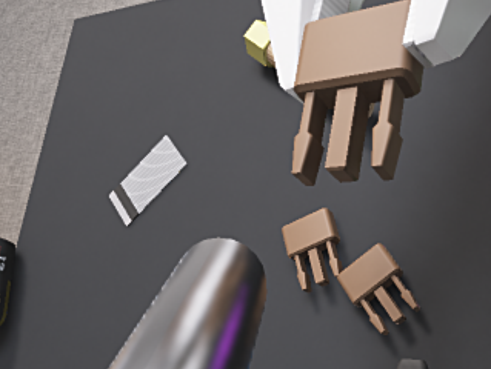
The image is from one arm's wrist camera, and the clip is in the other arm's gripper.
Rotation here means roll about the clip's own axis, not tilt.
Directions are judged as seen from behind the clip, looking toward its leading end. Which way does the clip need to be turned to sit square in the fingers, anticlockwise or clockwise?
clockwise
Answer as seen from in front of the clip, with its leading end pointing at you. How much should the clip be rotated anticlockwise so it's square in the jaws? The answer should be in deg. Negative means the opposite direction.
15
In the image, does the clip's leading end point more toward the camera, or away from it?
toward
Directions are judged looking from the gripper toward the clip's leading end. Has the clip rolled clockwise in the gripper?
no
